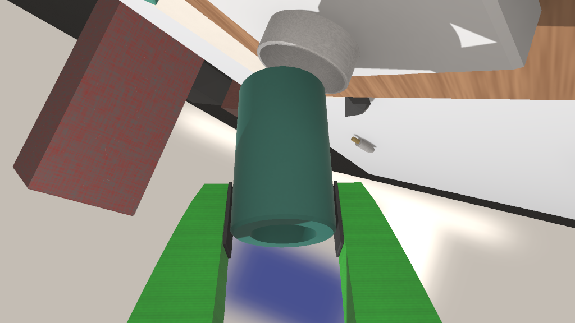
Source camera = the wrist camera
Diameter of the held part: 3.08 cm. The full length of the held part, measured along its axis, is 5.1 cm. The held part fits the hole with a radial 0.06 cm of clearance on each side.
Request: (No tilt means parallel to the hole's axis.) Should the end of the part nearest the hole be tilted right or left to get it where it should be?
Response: right

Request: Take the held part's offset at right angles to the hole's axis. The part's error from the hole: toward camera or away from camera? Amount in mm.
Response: Away from camera, 3 mm.

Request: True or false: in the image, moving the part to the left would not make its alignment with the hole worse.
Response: False

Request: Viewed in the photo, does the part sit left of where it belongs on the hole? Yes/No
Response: Yes

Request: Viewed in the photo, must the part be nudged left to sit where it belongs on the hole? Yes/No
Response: No

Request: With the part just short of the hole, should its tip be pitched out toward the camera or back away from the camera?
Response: Out toward the camera

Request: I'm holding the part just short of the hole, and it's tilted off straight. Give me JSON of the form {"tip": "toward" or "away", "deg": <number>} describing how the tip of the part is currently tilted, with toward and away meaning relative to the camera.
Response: {"tip": "away", "deg": 23}
